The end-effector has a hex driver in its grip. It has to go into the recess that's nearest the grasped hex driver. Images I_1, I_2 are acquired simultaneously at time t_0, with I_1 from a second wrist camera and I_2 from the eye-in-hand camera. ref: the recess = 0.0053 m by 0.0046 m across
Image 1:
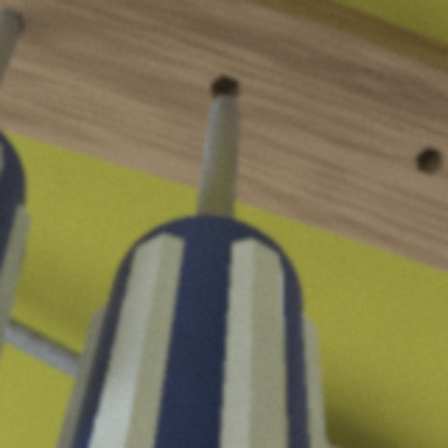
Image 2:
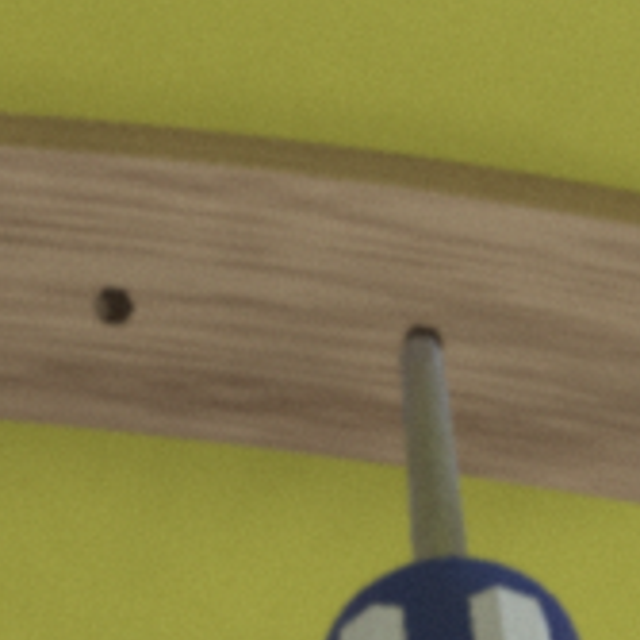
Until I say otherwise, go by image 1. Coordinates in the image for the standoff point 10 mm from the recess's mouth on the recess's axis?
[227, 108]
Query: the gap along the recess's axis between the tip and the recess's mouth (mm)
7 mm
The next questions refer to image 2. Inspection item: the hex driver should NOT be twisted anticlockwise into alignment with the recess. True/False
True
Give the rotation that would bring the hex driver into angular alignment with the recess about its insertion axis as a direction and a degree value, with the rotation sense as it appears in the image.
clockwise 9 deg
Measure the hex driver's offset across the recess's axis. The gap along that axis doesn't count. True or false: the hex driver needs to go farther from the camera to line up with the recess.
True
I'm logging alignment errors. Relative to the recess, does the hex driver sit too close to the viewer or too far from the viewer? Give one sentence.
It sits too close to the viewer.
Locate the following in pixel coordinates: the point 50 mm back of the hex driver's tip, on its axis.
[437, 529]
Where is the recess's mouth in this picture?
[422, 344]
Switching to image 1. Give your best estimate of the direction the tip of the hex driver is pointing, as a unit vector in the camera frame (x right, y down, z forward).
[0.06, -0.57, 0.82]
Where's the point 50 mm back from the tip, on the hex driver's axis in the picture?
[215, 214]
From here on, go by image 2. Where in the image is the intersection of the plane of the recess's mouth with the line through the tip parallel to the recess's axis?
[423, 337]
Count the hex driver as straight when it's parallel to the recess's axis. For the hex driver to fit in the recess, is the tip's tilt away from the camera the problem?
No
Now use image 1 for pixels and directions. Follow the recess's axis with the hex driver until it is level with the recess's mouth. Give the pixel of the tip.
[223, 94]
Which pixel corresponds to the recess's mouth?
[225, 89]
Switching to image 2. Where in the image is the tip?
[420, 353]
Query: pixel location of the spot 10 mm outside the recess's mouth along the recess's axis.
[418, 368]
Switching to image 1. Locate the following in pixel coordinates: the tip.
[225, 107]
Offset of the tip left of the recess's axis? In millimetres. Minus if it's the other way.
0
